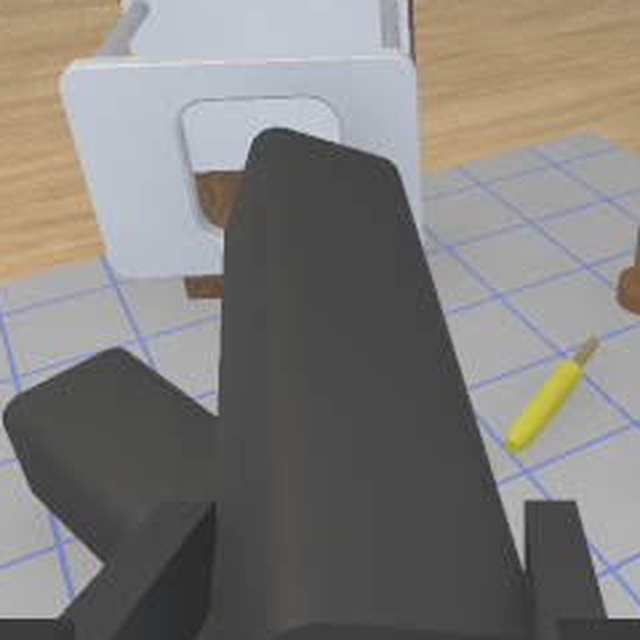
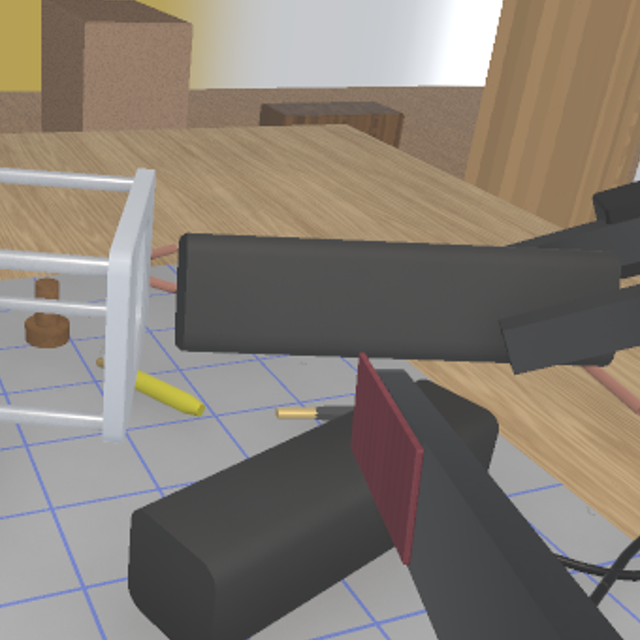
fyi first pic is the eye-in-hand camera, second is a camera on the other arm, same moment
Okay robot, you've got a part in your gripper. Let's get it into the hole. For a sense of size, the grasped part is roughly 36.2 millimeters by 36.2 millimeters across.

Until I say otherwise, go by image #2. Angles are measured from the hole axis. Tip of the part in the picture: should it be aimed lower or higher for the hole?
higher
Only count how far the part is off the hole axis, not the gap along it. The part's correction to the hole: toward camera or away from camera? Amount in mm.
Toward camera, 12.2 mm.
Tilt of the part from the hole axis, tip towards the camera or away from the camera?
towards
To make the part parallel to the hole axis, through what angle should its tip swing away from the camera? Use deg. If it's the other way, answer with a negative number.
6
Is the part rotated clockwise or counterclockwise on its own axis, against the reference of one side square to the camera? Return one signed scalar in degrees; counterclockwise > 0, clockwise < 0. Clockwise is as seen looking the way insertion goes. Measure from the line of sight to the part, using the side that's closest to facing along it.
1
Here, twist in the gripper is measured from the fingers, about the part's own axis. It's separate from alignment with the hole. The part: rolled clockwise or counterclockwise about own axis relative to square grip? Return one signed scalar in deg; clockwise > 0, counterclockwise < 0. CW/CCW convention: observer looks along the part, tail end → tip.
24
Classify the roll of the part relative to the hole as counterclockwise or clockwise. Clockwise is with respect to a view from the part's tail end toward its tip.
clockwise
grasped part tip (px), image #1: (312, 209)
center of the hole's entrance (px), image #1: (266, 173)
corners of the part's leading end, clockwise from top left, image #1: (258, 119), (408, 164), (359, 286), (217, 252)
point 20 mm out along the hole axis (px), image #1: (258, 212)
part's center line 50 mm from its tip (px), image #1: (327, 330)
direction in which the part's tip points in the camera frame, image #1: [-0.21, -0.58, 0.79]
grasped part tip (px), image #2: (180, 291)
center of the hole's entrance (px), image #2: (141, 291)
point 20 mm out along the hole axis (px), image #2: (207, 296)
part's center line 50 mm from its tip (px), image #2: (336, 297)
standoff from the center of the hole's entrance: 11.7 mm
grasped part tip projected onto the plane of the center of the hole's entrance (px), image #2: (144, 288)
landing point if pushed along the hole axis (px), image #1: (314, 186)
